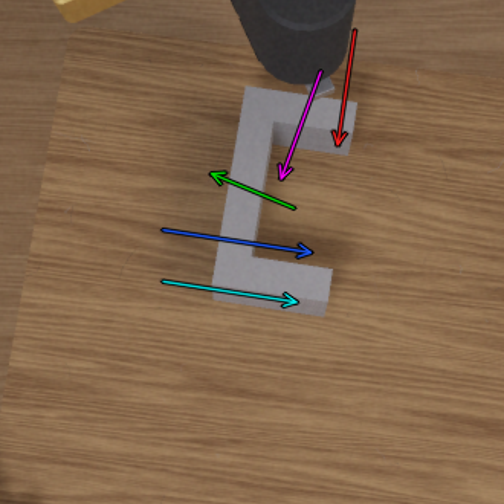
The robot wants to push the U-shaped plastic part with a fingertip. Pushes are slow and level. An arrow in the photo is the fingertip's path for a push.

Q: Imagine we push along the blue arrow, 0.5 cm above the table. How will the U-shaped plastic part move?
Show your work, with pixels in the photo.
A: The push goes from (162, 230) to (310, 252).
In the photo, it goes mostly right.
The center of mass is at (269, 199). Projected to the push's height, it's at (269, 206).
The push's line passes below the center of mass.
Pushing right, below the center of mass, turns it counterclockwise.
Answer: It slides, and turns counterclockwise by about 40° (seen from above).
